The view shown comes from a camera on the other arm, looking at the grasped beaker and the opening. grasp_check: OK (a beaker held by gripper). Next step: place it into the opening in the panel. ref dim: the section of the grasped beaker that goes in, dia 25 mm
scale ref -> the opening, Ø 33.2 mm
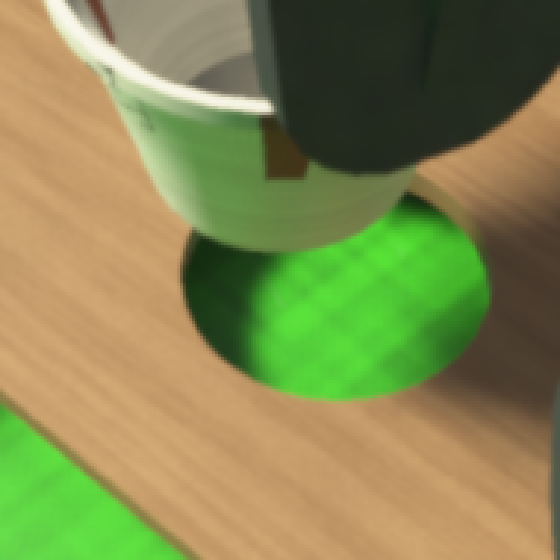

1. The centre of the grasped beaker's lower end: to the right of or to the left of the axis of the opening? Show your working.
Bottom at (281, 145), opening at (335, 268)
Gap along the axis ≈ 22.6 mm
Pushed straight in, it lands at (283, 290)
Its miss has a component of 52.3 px left
Scale that way ≈ 9.46 px/mm
Offset = 52.3 / 9.46 = 5.5 mm
=> left
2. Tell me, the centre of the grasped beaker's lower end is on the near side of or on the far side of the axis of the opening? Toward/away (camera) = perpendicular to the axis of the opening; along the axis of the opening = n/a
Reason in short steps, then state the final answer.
Bottom at (281, 145), opening at (335, 268)
Gap along the axis ≈ 22.6 mm
Pushed straight in, it lands at (283, 290)
Its miss has a component of 22.9 px to the near side
Scale that way ≈ 7.53 px/mm
Offset = 22.9 / 7.53 = 3.0 mm
=> near side
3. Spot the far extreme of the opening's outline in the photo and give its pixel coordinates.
(335, 153)
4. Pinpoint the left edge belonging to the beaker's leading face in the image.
(148, 143)
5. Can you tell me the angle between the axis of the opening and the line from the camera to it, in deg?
38°
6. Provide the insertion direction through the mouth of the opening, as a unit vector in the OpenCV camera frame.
[0.02, 0.65, 0.76]
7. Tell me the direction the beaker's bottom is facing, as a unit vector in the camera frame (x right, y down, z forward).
[0.01, 0.62, 0.78]
